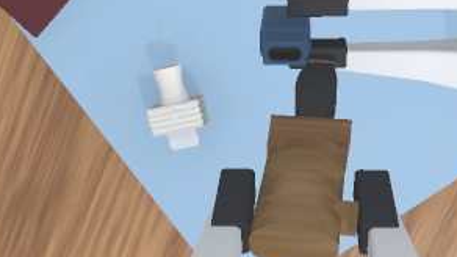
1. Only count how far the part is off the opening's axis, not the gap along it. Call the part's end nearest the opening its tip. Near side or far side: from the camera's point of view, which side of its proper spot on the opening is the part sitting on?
Far side

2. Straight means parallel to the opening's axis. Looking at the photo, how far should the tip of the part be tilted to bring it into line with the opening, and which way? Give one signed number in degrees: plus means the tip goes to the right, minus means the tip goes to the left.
-5.9°

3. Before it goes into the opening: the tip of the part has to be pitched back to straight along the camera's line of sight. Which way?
Away from the lens

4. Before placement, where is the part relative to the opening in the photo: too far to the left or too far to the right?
It's too far to the right.

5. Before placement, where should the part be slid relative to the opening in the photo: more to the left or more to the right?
It should be slid more to the left.
